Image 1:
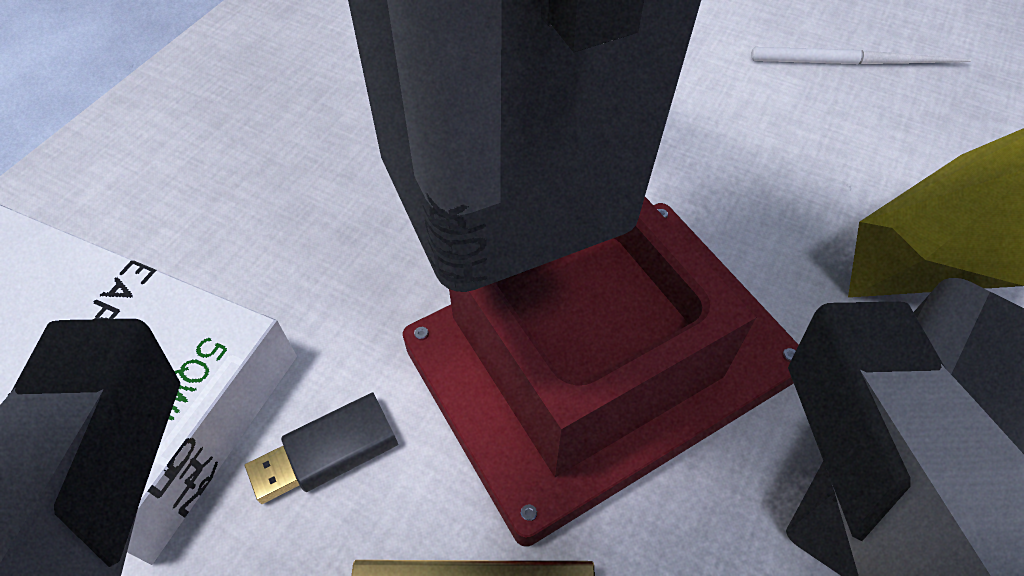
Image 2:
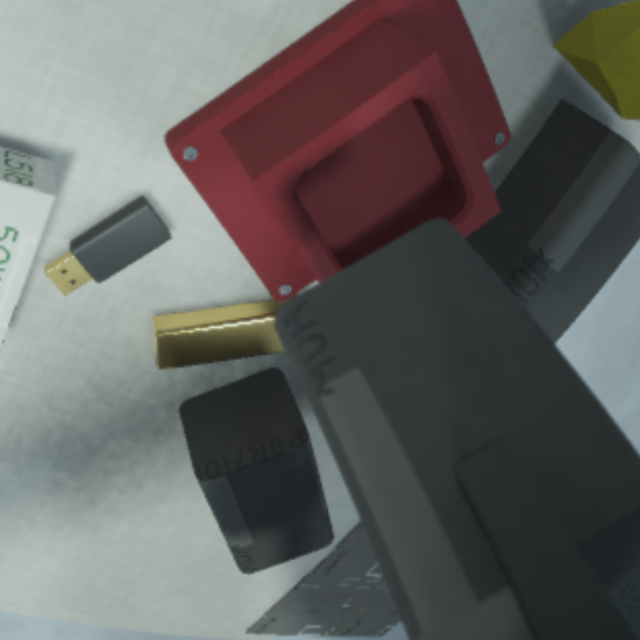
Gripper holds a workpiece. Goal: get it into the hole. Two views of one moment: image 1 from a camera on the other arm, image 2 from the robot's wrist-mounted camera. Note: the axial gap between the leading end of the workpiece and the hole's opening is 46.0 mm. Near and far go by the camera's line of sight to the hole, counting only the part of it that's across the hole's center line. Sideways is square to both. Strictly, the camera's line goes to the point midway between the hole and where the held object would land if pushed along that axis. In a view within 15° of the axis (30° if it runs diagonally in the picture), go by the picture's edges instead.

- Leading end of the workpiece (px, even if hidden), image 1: [506, 182]
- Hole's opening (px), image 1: [594, 284]
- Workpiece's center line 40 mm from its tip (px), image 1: [508, 24]
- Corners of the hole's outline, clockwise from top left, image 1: [482, 260], [614, 197], [713, 308], [570, 387]
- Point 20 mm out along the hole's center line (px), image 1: [602, 238]
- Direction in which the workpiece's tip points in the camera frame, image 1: [-0.02, 0.51, 0.86]
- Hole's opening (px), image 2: [390, 197]
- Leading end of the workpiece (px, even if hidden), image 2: [381, 325]
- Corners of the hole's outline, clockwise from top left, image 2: [291, 185], [424, 91], [474, 207], [355, 291]
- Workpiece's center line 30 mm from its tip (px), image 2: [440, 421]
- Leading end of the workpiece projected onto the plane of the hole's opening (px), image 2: [314, 224]
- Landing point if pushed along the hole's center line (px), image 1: [508, 300]
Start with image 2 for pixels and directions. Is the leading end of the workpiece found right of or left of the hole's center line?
Left
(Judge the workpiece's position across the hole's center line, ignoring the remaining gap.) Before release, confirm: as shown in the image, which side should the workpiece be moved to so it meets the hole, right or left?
Right
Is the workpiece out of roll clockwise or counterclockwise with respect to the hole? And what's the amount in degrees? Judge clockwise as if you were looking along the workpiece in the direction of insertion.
Clockwise, 6.3 degrees
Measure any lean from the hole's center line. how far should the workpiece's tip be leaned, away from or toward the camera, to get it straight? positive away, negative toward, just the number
+3.0°
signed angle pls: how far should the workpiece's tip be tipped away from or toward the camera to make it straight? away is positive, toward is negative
+3.0°
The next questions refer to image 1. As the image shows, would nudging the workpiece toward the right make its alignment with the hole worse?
No
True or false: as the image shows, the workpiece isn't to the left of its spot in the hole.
False
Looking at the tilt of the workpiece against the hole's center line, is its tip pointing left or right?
Left
